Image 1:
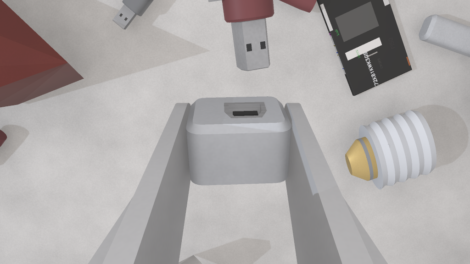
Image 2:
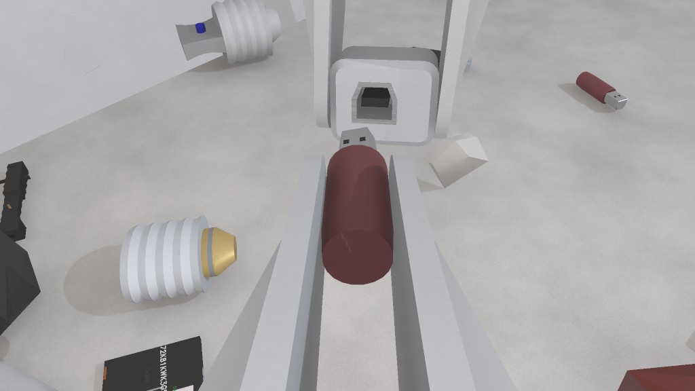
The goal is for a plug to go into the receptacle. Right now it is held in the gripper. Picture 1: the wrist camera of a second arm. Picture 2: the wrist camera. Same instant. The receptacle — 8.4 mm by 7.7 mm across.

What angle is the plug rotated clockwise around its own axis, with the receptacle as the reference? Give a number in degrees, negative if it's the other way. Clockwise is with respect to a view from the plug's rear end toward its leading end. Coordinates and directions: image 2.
-10
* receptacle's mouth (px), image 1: (245, 109)
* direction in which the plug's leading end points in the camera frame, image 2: [0.01, -0.55, 0.83]
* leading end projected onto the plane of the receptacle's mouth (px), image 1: (254, 100)
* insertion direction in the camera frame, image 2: [0.13, -0.47, 0.88]
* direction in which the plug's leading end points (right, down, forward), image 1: [0.13, 0.92, 0.36]
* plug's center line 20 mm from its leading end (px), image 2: (357, 191)
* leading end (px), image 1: (254, 67)

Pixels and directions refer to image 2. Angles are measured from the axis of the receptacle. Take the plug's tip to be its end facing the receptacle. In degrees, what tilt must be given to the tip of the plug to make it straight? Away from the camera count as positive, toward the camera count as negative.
+4°

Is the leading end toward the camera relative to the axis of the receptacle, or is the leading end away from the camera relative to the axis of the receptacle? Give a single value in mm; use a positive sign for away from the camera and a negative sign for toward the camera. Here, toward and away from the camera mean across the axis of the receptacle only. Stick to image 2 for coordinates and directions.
+6.9

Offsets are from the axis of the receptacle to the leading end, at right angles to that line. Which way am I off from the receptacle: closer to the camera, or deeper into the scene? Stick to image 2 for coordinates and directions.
Deeper into the scene.
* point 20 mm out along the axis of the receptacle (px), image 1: (245, 29)
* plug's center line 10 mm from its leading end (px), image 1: (250, 27)
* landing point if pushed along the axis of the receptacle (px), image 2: (362, 128)
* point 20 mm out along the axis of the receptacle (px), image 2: (365, 134)
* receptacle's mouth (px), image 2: (374, 103)
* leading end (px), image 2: (357, 142)

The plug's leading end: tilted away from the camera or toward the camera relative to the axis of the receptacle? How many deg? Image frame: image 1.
toward, 5°
